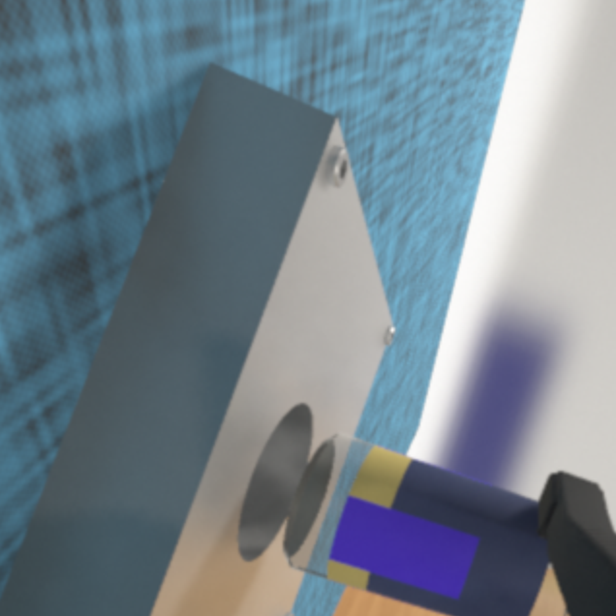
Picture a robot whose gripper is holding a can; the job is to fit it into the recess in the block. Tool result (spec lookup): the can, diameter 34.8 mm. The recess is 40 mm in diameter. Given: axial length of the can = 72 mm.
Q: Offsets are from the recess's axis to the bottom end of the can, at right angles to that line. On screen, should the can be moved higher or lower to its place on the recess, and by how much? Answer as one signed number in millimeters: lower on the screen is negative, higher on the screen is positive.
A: +1.2 mm
